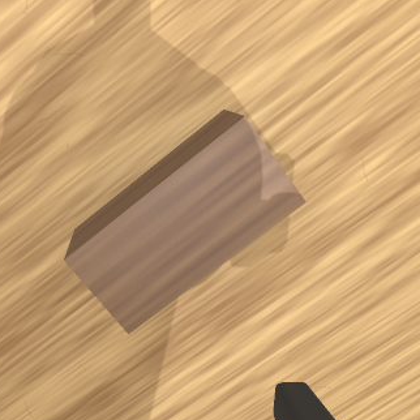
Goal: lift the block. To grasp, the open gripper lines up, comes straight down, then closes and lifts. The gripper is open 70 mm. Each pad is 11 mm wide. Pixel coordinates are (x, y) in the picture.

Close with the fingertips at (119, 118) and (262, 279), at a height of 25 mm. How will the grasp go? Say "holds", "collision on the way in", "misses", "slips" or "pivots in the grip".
holds
